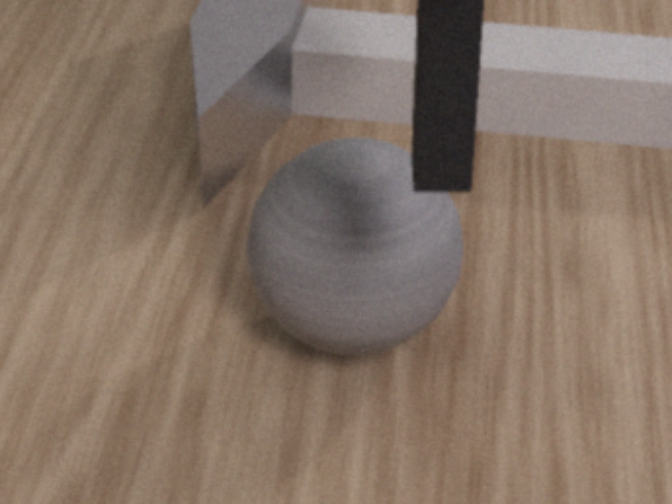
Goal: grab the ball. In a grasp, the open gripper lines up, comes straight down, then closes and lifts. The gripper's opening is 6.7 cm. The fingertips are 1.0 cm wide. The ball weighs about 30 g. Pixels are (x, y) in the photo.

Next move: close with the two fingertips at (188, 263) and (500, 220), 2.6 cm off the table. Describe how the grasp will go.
It's held firmly, and lifts cleanly.
